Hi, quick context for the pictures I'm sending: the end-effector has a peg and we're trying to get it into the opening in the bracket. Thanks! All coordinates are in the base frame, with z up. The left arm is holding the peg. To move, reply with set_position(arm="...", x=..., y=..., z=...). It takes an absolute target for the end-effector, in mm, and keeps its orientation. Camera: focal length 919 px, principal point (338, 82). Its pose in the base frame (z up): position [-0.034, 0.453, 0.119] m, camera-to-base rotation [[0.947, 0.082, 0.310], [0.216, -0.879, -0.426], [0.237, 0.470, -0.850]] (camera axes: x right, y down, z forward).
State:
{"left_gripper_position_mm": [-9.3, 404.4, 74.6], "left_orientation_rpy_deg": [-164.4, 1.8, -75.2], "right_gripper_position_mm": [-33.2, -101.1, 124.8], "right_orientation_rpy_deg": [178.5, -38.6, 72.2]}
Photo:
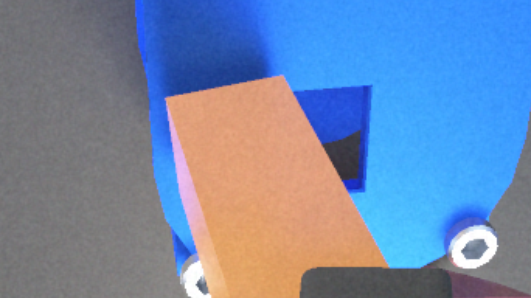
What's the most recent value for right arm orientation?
[178.5, -38.6, 72.2]
